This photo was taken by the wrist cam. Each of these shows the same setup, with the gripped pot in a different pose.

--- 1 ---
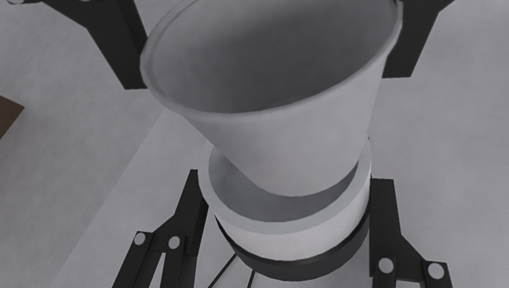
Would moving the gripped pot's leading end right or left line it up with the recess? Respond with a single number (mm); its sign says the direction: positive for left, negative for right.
7.4
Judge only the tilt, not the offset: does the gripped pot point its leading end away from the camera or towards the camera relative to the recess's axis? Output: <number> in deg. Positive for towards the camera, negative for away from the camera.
-2
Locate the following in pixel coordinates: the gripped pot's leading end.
(298, 139)

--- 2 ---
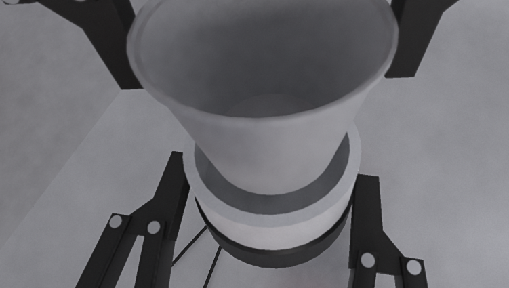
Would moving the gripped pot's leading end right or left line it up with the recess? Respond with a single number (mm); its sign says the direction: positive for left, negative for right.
0.3
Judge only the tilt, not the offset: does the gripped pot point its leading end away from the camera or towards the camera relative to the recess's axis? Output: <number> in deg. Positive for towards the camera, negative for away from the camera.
0
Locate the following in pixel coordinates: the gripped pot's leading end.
(272, 138)

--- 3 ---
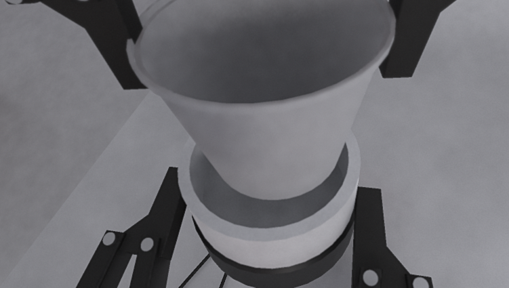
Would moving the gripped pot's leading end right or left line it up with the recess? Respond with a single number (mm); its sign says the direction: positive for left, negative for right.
3.4
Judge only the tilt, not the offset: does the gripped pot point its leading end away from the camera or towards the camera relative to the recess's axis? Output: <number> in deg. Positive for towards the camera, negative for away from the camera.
0
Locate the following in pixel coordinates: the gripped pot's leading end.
(276, 144)
